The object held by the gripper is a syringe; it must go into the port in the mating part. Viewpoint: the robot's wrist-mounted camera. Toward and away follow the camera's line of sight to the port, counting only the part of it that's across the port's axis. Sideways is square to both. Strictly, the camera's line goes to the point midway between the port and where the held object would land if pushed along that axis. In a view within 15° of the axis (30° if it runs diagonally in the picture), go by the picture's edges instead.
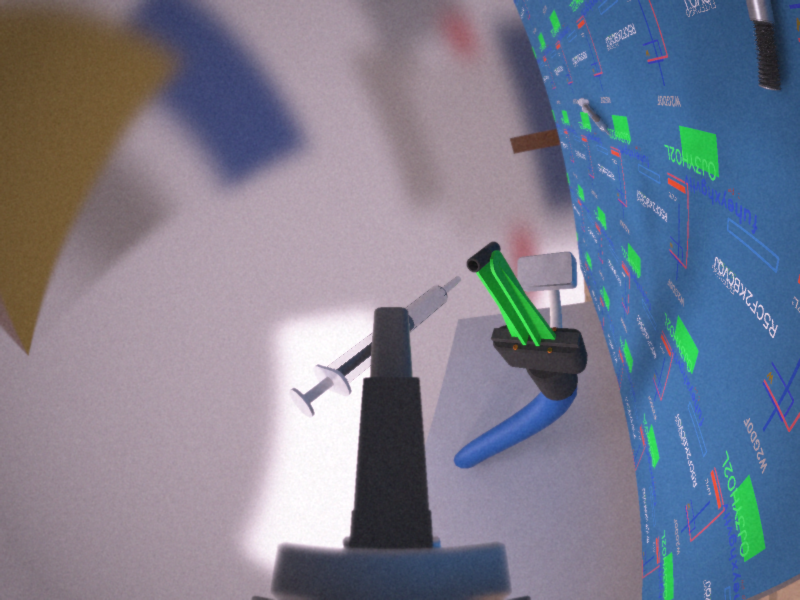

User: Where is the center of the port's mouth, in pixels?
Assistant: (472, 265)
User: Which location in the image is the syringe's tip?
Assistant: (458, 278)
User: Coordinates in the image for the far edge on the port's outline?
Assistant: (469, 268)
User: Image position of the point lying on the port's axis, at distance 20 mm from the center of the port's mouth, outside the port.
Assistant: (457, 278)
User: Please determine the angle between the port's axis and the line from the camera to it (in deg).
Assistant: 35.8
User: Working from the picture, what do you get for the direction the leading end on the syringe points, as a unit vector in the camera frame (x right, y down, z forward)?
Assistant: [0.64, -0.45, 0.63]
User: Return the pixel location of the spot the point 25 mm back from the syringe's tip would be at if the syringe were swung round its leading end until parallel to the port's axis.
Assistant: (434, 298)
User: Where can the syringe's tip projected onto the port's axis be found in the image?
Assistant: (456, 279)
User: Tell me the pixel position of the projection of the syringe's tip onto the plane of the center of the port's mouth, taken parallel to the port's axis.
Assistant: (475, 265)
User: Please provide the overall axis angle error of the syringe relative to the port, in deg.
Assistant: 0.0
